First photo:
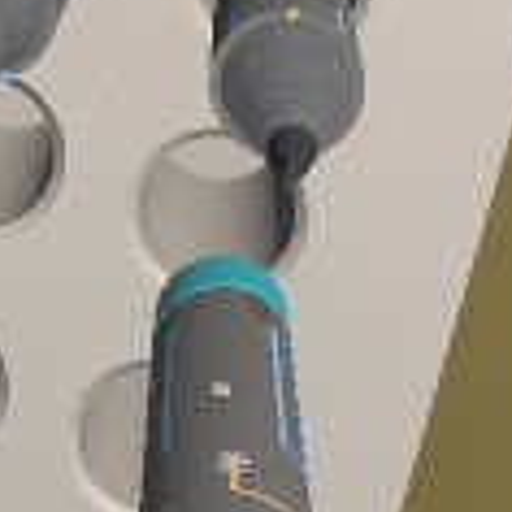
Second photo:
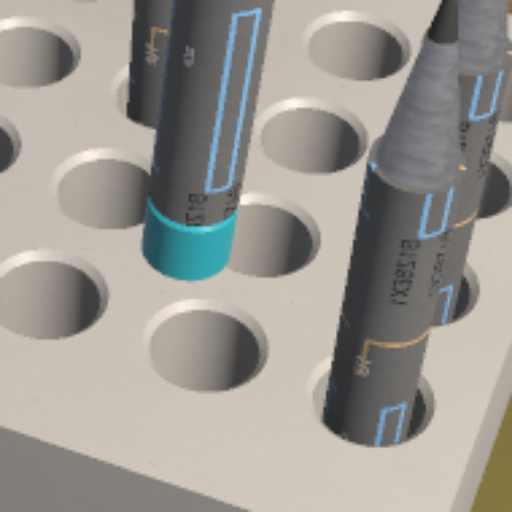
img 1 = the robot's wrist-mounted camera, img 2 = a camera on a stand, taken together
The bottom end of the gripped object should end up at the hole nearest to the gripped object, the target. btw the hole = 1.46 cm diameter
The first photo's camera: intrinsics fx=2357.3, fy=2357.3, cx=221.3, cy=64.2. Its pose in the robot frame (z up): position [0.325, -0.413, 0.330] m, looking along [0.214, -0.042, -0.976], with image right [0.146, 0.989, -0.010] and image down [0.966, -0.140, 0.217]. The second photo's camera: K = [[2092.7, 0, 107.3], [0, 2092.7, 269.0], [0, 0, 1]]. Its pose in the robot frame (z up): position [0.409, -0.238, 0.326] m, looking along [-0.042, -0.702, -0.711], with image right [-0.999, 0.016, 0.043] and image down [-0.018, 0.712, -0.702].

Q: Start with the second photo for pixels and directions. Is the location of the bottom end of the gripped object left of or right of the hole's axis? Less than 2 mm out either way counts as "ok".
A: Left
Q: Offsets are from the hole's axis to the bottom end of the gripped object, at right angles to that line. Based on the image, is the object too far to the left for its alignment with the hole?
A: Yes
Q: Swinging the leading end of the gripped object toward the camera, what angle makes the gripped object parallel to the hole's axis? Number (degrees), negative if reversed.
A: +1
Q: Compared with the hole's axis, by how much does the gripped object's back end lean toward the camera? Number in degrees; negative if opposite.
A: +1
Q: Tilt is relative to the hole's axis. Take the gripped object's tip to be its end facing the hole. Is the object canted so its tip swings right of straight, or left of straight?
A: Left
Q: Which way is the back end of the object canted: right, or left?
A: It's canted right.
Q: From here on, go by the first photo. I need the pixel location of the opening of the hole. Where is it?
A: (216, 217)
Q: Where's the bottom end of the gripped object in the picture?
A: (221, 316)
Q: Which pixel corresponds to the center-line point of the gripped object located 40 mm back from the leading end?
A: (224, 485)
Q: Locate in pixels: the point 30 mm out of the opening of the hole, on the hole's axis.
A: (211, 324)
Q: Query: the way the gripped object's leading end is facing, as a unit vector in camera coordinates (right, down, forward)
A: [-0.01, -0.18, 0.98]
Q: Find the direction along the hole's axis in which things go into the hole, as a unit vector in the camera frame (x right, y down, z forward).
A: [0.01, -0.22, 0.98]
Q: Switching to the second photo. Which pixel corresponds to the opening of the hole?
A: (205, 344)
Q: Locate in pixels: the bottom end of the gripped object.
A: (185, 253)
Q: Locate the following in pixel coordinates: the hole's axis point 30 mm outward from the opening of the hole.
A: (224, 177)
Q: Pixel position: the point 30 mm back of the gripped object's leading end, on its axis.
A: (212, 74)
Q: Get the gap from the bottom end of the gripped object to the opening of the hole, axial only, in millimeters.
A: 16.9 mm
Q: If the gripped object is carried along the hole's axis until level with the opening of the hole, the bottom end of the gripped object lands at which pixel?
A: (176, 344)
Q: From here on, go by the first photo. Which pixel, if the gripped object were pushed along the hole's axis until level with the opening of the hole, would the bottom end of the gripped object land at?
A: (222, 257)
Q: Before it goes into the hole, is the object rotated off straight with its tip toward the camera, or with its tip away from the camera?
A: It's rotated with its tip away from the camera.
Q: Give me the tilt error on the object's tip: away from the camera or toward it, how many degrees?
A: Away from the camera, 2°
